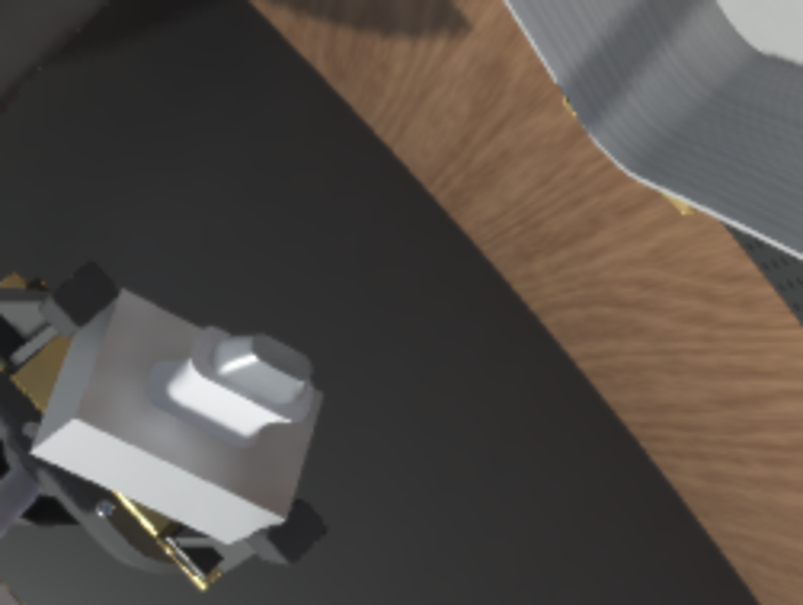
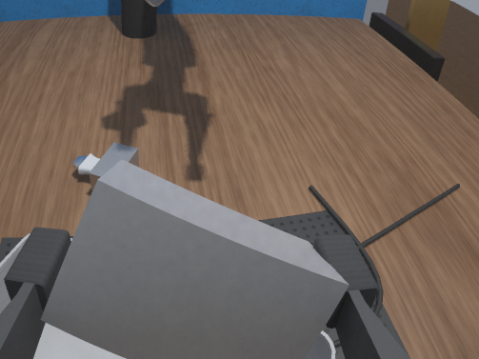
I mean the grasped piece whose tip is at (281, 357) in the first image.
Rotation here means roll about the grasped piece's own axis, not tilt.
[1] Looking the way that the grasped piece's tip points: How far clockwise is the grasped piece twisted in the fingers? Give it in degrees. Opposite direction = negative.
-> +24
